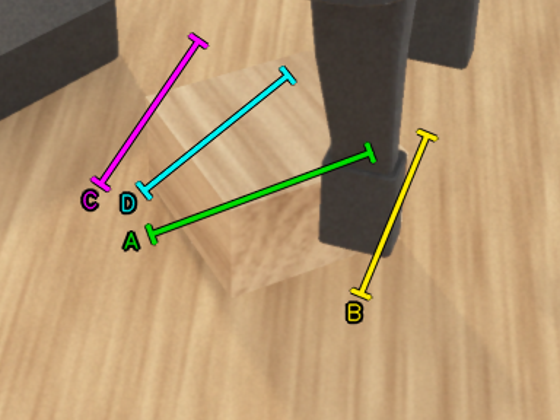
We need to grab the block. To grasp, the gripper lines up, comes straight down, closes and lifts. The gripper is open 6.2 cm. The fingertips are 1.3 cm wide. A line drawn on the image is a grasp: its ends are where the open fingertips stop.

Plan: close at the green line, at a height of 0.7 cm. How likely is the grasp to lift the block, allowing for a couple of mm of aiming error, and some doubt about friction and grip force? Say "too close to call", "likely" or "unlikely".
likely
